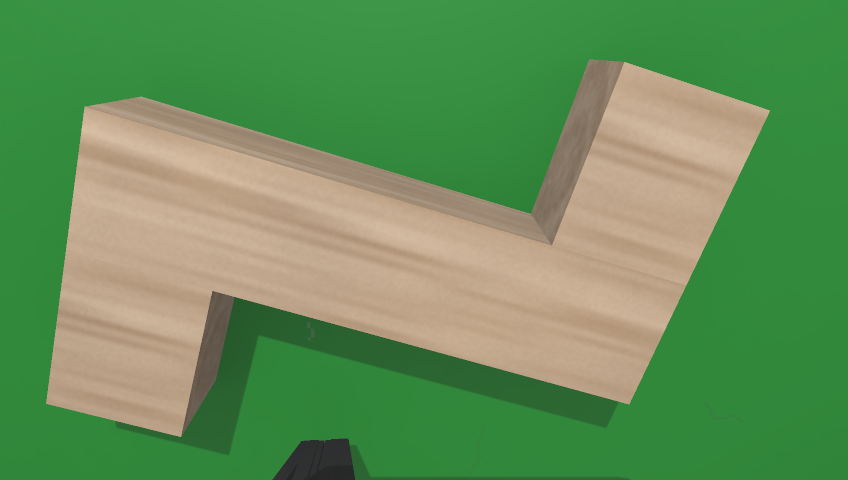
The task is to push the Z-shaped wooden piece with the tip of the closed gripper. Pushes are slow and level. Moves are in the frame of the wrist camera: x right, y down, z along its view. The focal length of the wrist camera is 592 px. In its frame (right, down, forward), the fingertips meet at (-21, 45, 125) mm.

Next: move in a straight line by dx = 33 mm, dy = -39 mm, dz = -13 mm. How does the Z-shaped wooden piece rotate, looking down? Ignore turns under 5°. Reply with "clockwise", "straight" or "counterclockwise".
counterclockwise
